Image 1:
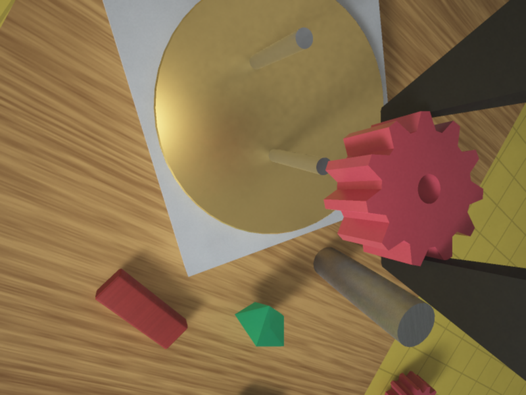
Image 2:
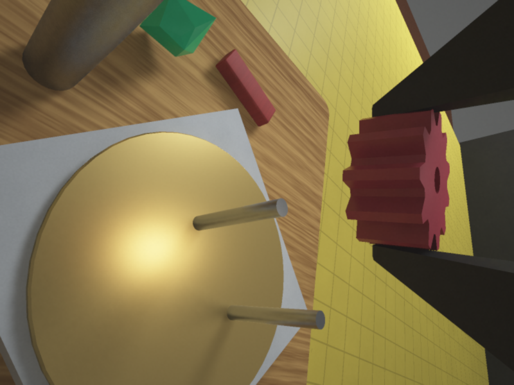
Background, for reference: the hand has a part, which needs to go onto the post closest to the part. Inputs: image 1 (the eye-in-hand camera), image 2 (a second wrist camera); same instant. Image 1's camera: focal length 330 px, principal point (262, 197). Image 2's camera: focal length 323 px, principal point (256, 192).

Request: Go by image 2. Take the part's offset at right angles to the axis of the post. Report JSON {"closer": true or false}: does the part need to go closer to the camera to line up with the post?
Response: {"closer": true}

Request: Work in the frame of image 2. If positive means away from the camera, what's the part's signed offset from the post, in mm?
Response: +1.5 mm

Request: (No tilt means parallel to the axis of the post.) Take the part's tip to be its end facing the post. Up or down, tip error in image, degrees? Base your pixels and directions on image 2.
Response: Up 11°

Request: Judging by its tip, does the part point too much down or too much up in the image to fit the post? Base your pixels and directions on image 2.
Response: up

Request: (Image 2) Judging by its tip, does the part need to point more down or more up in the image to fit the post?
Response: down

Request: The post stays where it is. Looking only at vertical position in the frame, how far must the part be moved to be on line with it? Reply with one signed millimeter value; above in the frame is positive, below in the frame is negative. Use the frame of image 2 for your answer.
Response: -3.2 mm

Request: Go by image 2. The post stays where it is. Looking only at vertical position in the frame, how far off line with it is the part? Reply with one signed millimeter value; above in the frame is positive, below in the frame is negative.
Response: +3.2 mm

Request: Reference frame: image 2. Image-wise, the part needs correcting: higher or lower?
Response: Lower
